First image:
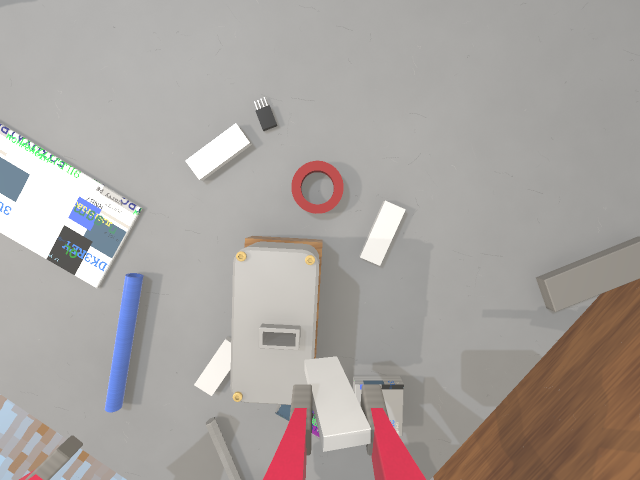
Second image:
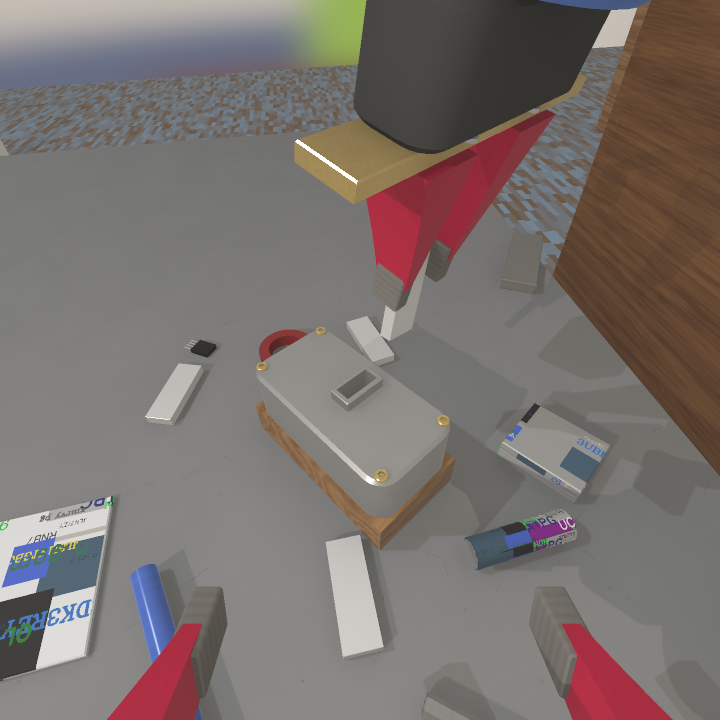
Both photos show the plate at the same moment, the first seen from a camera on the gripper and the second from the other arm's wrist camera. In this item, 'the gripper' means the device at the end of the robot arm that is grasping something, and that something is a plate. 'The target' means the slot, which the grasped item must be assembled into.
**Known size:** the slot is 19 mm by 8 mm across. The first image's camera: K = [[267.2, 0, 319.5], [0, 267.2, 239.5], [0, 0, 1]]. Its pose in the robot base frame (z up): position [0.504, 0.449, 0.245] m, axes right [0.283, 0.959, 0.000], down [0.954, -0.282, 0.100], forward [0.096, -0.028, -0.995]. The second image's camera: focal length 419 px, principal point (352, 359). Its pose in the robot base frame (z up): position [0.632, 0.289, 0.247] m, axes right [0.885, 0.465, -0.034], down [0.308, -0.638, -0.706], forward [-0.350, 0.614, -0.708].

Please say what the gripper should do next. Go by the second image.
Swing the plate's back end 8° to the left and 8° nearer to the camera, pivoting on its leading end. Twist it 3° clockwise, as seen from its back end. Move the plate 18 mm to the left and 16 mm nearer to the camera. Then push it straight in.
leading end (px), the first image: (320, 363)
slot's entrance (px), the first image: (279, 339)
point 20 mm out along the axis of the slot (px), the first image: (273, 357)
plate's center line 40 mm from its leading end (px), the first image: (342, 425)
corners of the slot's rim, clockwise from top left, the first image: (262, 331), (295, 333), (295, 346), (262, 345)
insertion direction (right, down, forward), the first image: [0.00, -0.10, 0.99]
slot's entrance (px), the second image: (356, 383)
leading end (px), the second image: (396, 332)
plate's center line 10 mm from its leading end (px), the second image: (400, 314)
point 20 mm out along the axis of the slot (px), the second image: (355, 353)
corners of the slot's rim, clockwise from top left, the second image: (336, 389), (365, 369), (377, 377), (347, 399)
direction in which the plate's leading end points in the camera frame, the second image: [-0.11, 0.79, 0.61]
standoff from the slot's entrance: 19 mm
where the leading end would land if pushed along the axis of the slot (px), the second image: (394, 360)
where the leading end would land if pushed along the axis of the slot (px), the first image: (320, 344)
